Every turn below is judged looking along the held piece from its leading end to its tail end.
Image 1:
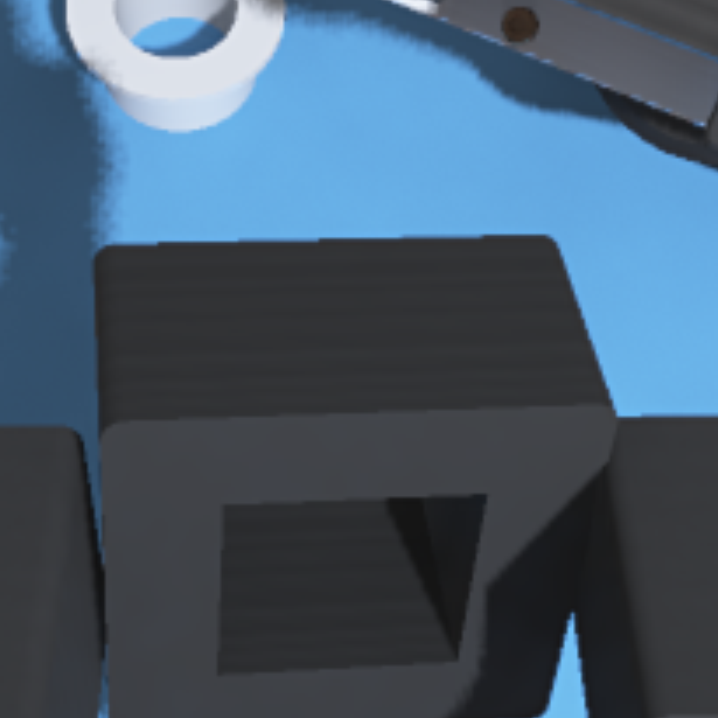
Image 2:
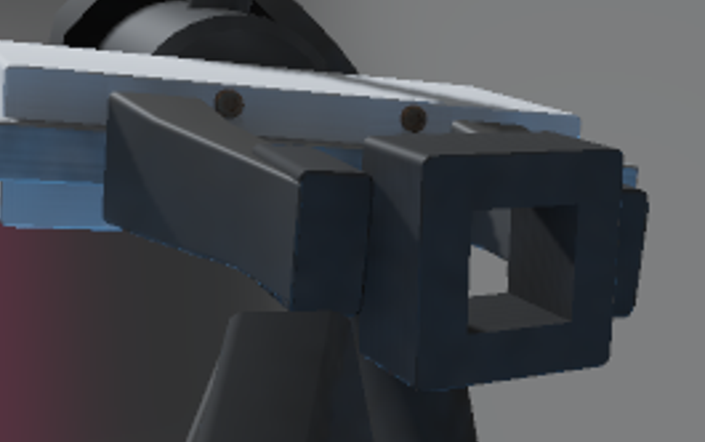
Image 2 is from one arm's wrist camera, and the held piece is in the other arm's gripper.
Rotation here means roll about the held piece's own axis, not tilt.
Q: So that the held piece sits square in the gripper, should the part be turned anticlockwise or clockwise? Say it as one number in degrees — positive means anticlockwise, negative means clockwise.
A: -5
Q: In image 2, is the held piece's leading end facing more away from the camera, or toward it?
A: Toward
